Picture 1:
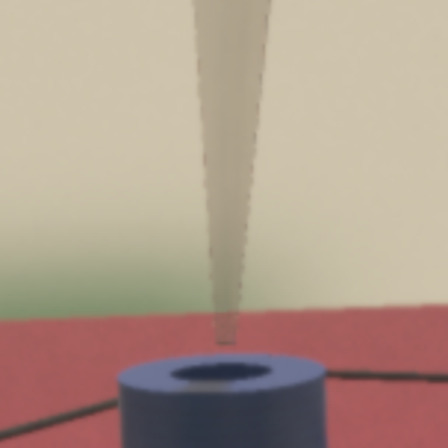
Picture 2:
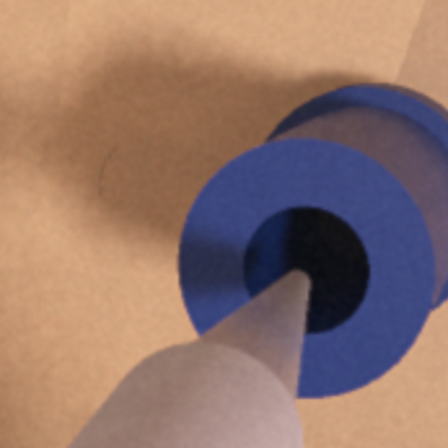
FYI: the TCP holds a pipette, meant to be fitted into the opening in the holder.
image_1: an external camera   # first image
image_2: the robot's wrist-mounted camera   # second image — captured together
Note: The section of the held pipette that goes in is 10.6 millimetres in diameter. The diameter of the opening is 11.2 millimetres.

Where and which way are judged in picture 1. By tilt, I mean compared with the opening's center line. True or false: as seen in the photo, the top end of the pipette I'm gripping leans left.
False
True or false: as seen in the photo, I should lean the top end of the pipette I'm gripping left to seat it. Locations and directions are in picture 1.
True
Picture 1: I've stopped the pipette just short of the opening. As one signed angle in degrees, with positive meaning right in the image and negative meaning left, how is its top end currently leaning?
3°
